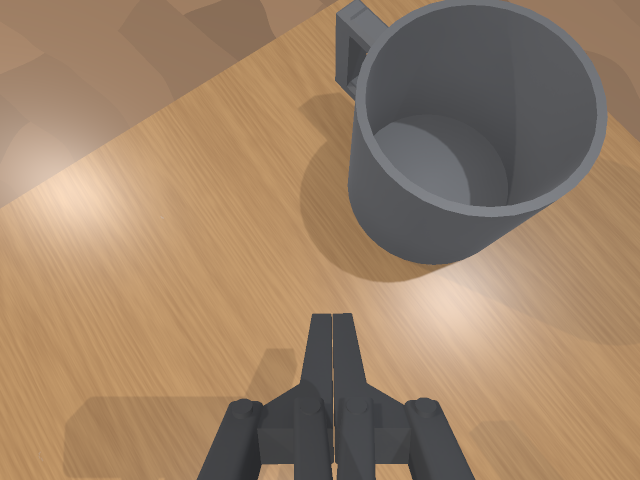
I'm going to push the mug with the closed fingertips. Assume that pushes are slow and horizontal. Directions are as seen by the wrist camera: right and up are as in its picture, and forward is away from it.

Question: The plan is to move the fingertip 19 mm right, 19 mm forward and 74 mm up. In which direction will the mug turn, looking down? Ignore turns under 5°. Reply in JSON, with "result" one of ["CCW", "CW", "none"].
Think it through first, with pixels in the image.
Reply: The push goes from [332, 327] to [382, 113].
In the image, it goes mostly up.
The center of mass is at [436, 149]. Projected to the push's height, it's at [464, 96].
The push's line passes left of the center of mass.
Pushing up, left of the center of mass, turns it clockwise.
Answer: {"result": "CW"}

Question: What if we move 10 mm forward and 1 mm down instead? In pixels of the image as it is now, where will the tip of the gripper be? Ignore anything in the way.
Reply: [331, 324]

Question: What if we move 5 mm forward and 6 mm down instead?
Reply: [330, 343]
